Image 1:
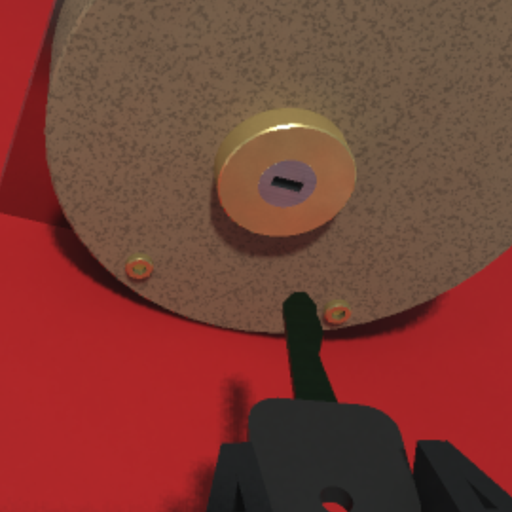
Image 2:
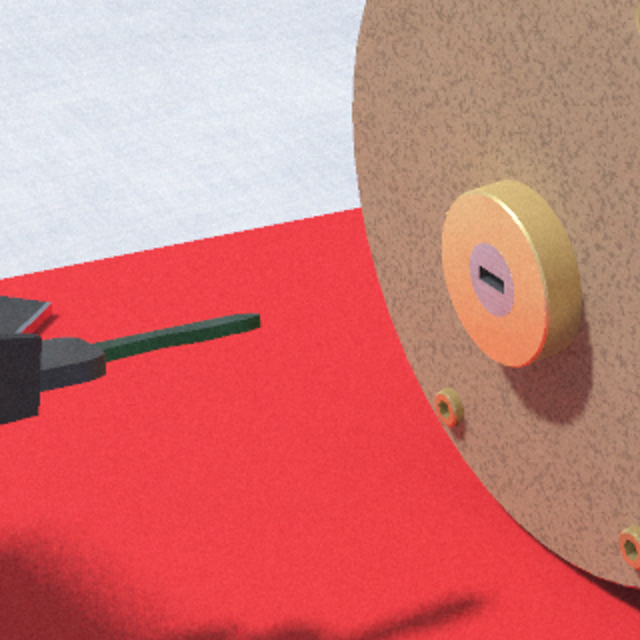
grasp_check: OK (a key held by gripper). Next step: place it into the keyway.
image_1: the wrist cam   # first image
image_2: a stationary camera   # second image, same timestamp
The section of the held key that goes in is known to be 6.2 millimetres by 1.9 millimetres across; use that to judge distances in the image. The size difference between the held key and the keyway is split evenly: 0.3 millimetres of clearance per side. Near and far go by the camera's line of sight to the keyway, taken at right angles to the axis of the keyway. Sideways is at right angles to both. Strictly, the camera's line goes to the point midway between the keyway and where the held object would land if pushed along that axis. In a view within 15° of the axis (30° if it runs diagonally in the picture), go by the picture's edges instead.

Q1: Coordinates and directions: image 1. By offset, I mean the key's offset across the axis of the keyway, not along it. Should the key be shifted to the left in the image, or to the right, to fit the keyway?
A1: It should be shifted to the right.
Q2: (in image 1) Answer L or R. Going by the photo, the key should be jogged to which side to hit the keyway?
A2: R
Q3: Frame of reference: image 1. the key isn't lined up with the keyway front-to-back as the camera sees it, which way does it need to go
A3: back, away from the camera
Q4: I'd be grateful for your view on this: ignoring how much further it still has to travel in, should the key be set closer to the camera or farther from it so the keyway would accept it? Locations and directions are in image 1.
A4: farther
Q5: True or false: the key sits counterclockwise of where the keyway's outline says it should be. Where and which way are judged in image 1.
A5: True.
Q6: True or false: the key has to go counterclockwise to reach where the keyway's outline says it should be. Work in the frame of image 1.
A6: False.
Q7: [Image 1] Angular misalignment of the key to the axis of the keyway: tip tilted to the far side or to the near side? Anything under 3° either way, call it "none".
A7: Far side
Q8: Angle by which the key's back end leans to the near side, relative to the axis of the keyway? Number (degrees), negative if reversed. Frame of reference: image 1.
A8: 7
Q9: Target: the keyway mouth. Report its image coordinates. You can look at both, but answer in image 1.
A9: (287, 184)
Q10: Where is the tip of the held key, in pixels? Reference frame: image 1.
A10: (299, 296)
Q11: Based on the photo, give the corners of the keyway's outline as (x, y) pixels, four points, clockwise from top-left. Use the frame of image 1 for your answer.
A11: (274, 175), (304, 183), (299, 192), (269, 184)
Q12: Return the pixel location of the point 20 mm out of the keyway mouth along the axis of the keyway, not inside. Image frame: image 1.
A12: (308, 246)
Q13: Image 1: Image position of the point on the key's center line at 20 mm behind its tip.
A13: (314, 383)
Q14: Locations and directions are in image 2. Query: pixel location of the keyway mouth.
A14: (491, 279)
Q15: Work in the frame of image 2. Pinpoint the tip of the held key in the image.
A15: (258, 320)
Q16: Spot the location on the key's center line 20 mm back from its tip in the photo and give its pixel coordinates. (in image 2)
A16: (126, 347)
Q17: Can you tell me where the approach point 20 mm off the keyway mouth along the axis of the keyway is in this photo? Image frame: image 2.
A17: (385, 317)
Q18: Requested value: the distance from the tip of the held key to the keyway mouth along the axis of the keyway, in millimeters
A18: 37.9
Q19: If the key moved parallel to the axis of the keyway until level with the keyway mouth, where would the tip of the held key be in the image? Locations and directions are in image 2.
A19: (465, 249)
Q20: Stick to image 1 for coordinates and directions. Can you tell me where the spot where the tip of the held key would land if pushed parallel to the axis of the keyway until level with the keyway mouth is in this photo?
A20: (260, 166)
